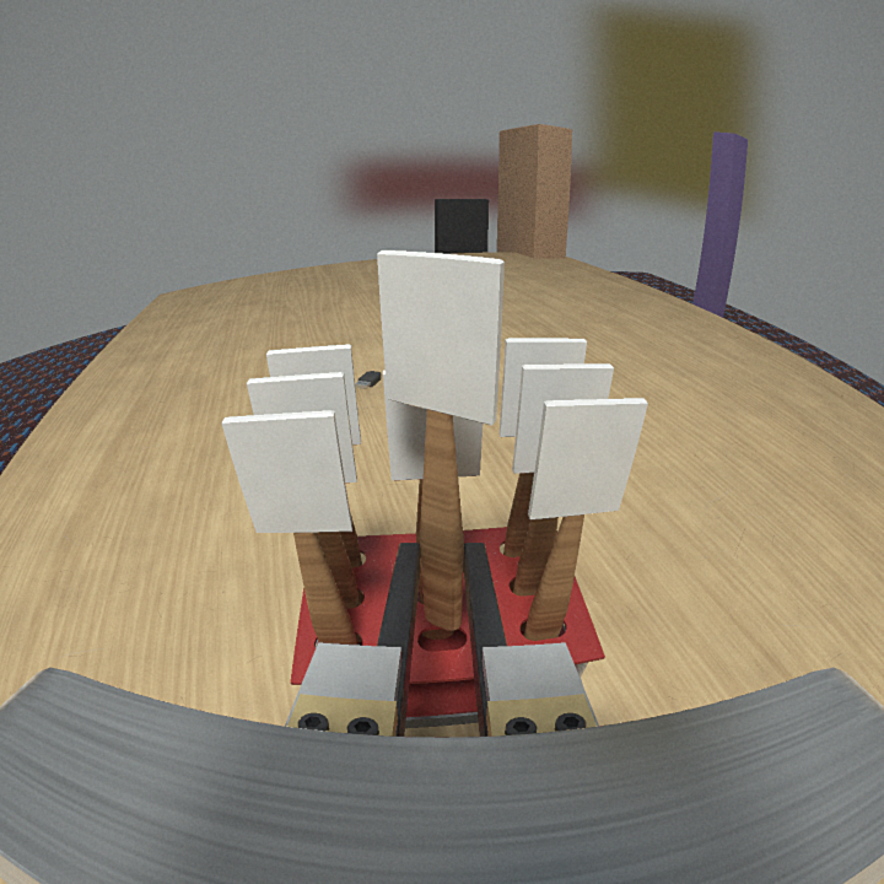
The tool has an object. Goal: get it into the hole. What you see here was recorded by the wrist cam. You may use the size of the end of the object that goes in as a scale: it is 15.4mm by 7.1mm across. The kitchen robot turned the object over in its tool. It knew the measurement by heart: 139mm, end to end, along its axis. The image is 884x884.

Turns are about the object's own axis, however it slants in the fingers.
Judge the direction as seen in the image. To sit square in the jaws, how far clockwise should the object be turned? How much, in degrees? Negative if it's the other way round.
-27
